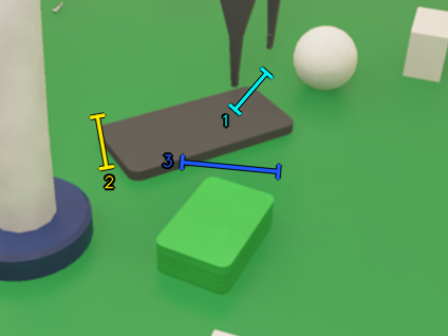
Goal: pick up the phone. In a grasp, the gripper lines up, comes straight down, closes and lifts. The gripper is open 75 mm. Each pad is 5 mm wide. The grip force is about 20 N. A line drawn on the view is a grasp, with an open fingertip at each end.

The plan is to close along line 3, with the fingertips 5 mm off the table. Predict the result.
A finger hits the phone on the way in.
